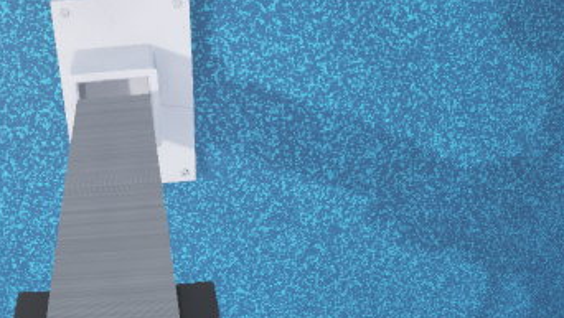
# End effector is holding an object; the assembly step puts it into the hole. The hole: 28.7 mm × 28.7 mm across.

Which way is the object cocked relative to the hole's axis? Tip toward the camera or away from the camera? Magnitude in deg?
Away, 1°

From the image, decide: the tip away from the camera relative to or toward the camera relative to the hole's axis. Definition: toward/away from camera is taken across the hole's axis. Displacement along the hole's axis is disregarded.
Away

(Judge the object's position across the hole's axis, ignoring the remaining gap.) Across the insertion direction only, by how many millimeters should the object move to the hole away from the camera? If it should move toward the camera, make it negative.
-1.5 mm

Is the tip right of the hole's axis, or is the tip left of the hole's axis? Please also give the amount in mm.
Right, 0.1 mm
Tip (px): (116, 128)
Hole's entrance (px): (116, 113)

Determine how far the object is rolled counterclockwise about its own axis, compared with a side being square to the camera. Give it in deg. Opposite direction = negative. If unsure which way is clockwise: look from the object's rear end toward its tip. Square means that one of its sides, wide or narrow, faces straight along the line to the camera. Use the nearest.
5
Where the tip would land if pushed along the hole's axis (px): (116, 116)
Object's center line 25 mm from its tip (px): (116, 160)
